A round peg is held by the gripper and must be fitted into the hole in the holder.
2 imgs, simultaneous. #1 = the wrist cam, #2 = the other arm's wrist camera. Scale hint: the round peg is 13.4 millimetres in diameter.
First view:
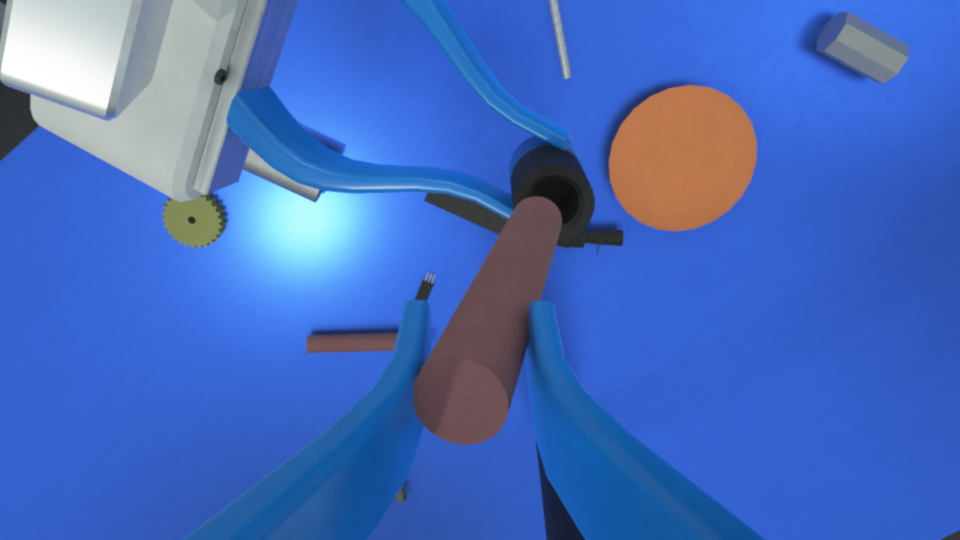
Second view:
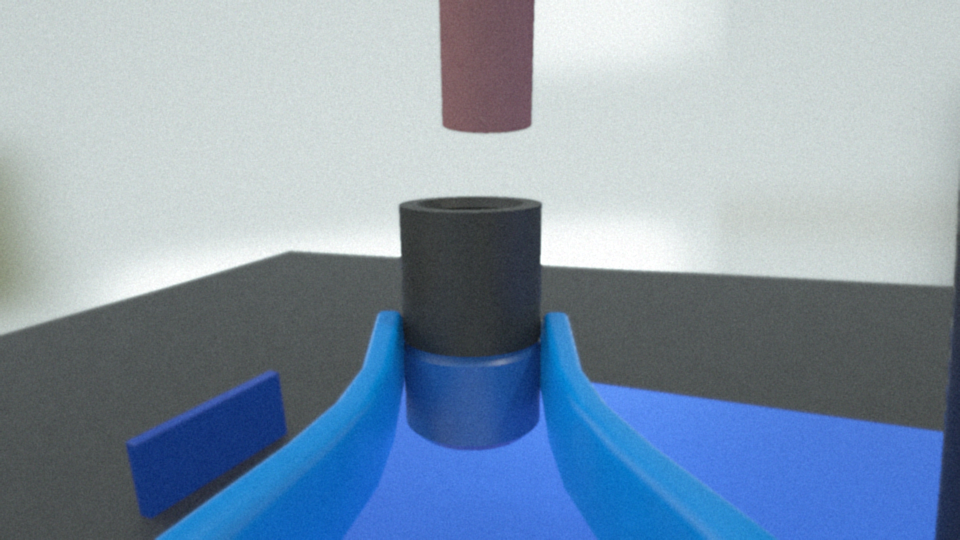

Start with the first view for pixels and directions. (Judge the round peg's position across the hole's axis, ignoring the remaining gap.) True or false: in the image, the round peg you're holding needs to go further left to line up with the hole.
False
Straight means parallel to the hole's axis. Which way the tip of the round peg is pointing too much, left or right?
It points too much to the right.
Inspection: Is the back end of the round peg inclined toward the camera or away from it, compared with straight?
The back end is inclined 7° toward the camera.
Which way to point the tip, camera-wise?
Toward the camera.
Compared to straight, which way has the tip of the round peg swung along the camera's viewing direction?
Away from the camera
